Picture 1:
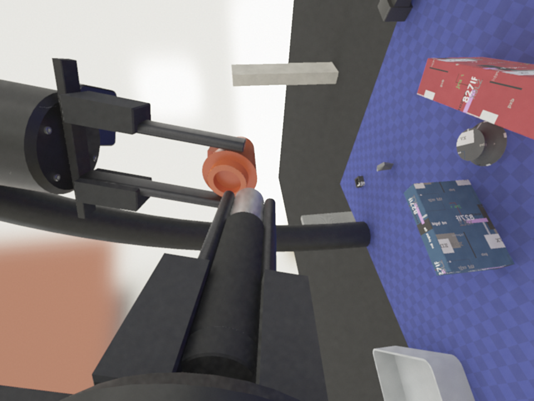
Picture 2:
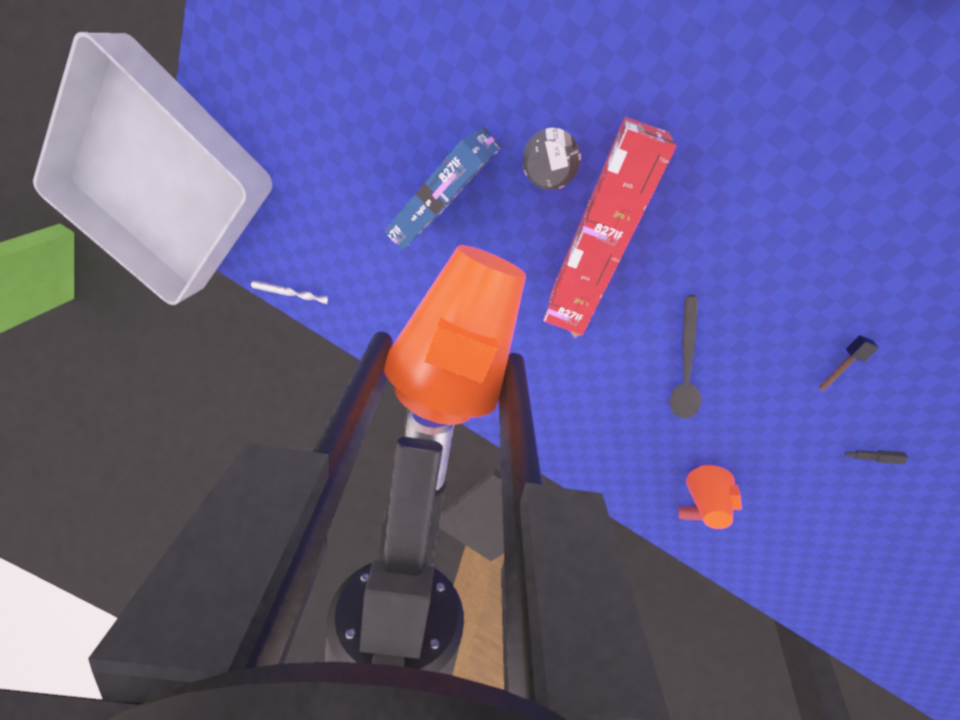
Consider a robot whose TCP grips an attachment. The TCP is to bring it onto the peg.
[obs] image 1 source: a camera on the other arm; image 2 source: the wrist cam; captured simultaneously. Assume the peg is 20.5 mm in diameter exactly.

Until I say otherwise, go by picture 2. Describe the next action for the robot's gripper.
Swing the attachment's rear end 13 degrees left and 4 degrees towards the camera, pivoting on its leading end. Move the attachment 19 mm away from the camera. Then push it straight on.
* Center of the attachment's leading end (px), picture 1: [226, 182]
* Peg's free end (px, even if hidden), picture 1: [249, 199]
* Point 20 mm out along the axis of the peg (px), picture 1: [251, 188]
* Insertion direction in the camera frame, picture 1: [-0.02, 0.45, -0.89]
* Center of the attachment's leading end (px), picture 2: [433, 399]
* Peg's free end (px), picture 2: [431, 416]
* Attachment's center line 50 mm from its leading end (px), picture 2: [484, 278]
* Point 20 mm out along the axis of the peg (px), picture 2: [437, 376]
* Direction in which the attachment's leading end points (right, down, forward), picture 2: [-0.38, 0.85, 0.37]
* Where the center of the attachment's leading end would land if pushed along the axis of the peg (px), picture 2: [427, 444]
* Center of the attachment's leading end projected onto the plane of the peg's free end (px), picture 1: [221, 194]

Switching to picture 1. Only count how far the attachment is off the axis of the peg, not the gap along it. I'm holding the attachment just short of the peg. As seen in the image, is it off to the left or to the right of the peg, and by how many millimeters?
To the left, 19 mm
